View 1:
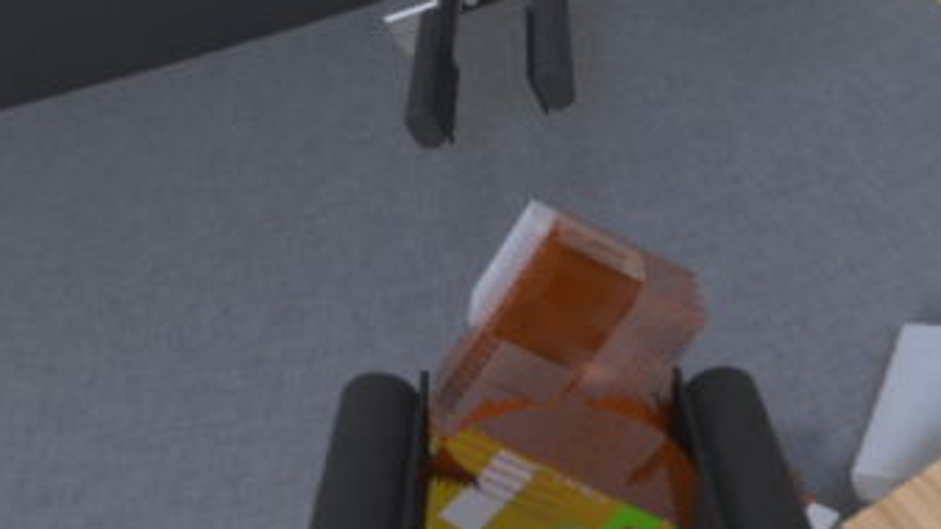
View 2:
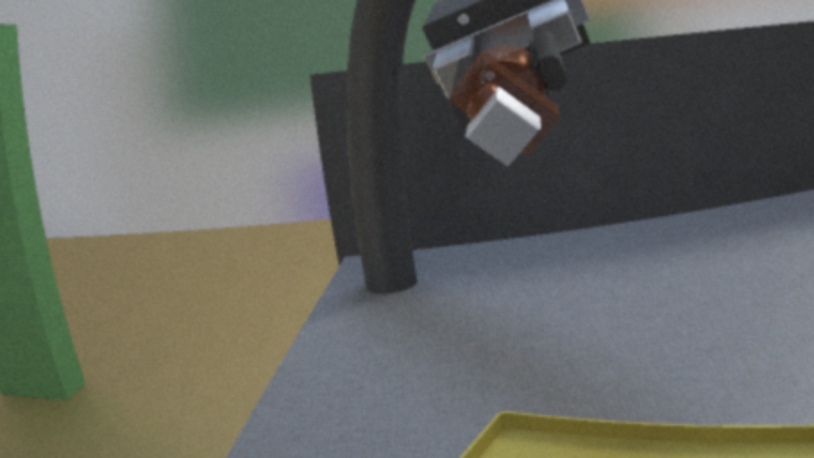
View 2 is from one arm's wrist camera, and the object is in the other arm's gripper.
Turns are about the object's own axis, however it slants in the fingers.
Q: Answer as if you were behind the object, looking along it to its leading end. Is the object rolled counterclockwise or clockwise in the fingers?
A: Clockwise

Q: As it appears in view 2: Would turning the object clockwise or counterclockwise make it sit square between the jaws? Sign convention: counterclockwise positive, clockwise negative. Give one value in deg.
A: -29

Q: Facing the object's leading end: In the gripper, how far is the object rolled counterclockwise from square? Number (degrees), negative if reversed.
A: 29

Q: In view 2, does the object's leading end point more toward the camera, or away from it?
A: Toward

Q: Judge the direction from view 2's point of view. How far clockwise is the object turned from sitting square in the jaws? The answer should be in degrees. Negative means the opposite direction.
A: -29
